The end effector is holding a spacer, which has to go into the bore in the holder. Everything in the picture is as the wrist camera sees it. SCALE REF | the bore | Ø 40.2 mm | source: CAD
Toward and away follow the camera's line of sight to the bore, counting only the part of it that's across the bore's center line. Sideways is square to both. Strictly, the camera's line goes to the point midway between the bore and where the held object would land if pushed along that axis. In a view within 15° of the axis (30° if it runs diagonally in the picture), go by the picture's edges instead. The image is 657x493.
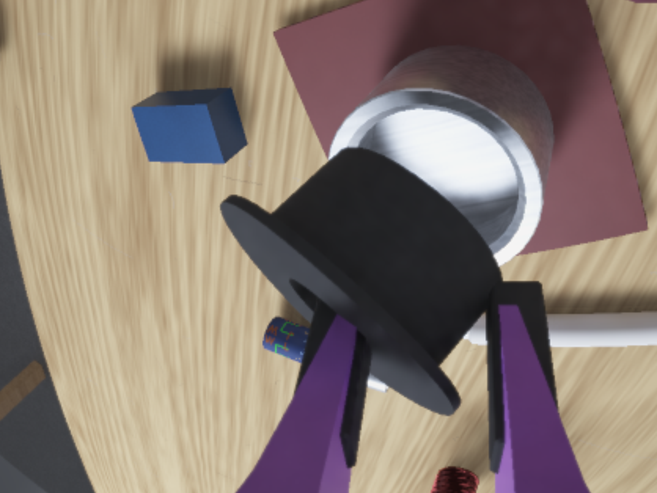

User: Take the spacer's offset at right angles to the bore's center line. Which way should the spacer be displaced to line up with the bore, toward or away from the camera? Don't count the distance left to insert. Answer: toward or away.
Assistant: away
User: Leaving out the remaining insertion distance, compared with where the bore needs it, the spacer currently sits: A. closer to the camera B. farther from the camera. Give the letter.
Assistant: A
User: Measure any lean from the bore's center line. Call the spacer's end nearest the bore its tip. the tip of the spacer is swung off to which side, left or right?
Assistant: right
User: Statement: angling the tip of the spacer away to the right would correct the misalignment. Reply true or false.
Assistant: false
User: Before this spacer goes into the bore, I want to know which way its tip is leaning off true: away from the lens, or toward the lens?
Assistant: Toward the lens
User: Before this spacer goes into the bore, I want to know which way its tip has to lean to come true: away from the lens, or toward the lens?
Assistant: Away from the lens
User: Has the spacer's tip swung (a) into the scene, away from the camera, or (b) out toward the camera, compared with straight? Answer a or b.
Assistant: b
